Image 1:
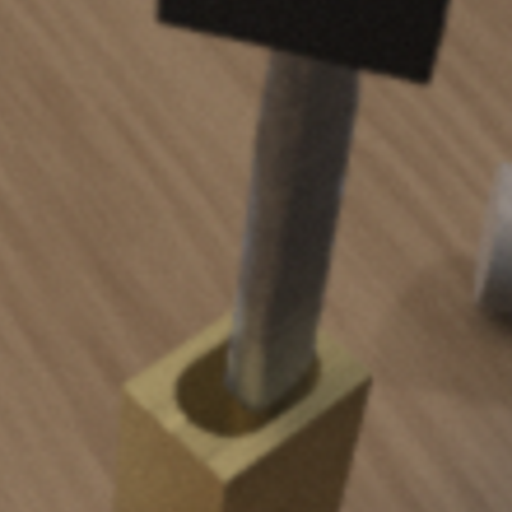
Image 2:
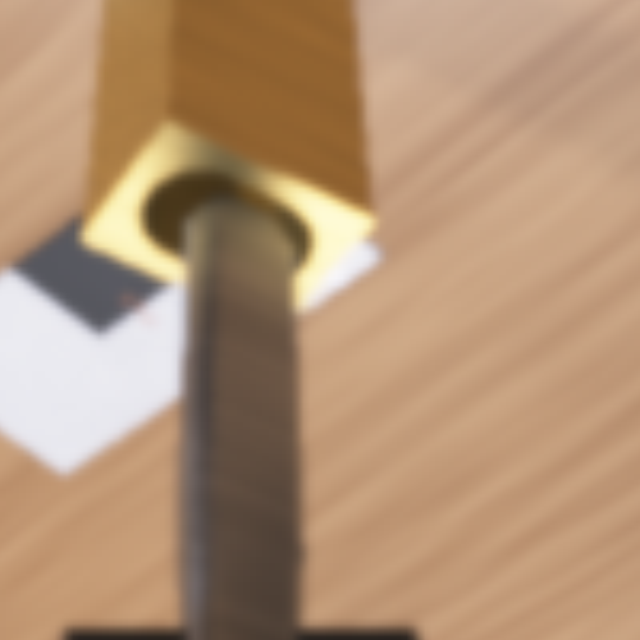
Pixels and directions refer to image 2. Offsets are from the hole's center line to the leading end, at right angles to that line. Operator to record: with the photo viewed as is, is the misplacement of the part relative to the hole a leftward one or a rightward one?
Rightward

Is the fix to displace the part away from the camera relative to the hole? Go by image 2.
Yes

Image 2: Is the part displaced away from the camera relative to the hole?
No

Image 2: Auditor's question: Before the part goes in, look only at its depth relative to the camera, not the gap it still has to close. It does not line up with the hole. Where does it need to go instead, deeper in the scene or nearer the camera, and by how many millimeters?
Deeper in the scene, 2 mm
